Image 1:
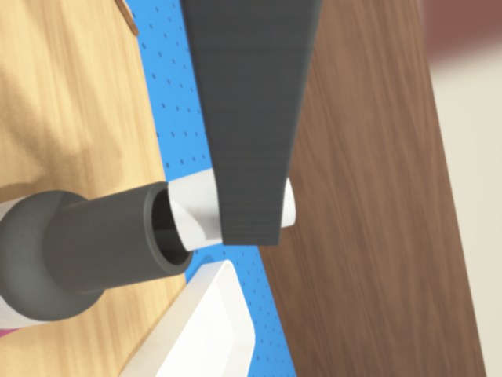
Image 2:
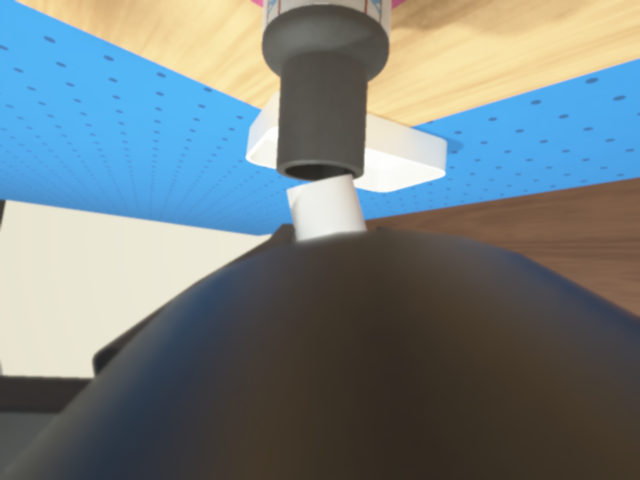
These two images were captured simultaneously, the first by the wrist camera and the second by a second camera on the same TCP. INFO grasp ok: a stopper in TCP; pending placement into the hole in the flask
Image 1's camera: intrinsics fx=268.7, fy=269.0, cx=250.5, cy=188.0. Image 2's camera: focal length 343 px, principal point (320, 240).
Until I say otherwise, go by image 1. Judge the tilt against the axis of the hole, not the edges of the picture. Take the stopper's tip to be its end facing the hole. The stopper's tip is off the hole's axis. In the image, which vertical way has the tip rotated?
Down

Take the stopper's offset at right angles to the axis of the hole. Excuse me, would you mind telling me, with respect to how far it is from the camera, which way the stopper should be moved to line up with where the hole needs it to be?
Farther from the camera

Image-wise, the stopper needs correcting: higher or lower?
Lower

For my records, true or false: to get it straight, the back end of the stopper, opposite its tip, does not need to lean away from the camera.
True

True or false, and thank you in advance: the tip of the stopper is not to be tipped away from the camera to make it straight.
False
